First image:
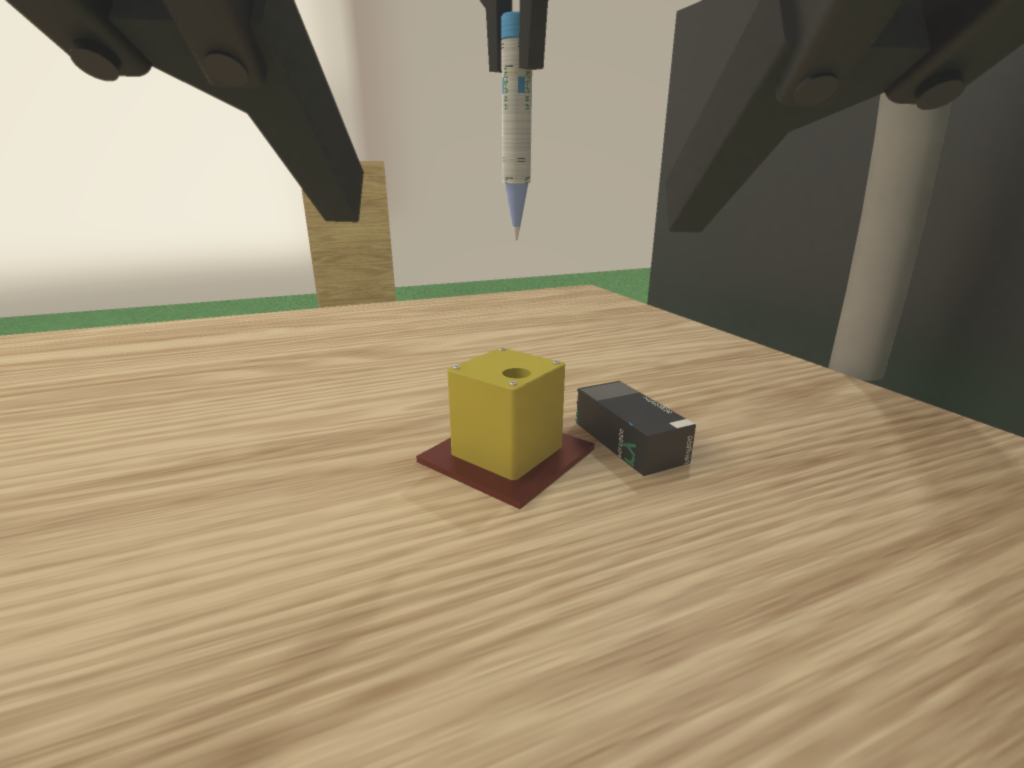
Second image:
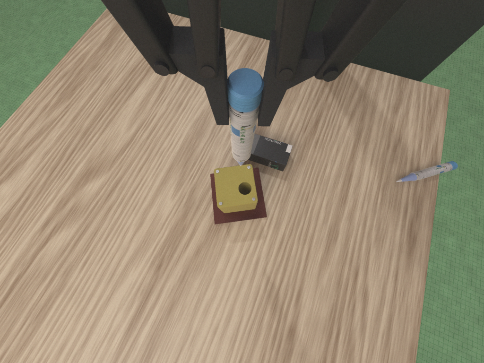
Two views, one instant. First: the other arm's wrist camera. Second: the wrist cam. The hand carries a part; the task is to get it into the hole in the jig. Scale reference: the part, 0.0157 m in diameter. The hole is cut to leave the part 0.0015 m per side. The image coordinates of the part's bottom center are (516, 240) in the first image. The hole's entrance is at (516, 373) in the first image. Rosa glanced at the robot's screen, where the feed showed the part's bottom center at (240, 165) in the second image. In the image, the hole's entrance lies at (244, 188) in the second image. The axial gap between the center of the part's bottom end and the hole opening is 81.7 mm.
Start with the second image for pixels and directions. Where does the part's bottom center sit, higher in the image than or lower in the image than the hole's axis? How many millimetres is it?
higher, 3 mm
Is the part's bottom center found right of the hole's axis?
no
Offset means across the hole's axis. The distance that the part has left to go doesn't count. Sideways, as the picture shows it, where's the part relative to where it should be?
Too far left
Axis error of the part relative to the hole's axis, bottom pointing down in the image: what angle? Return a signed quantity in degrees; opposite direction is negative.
-3
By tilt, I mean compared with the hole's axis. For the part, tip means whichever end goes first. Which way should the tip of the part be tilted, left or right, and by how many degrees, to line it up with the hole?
Right, 3 degrees
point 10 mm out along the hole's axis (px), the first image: (516, 358)
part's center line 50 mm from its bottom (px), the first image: (516, 146)
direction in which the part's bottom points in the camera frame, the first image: [0.00, 0.90, 0.44]
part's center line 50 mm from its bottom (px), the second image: (241, 143)
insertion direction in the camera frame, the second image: [0.03, 0.29, 0.96]
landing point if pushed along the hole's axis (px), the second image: (242, 186)
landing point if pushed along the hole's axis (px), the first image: (516, 370)
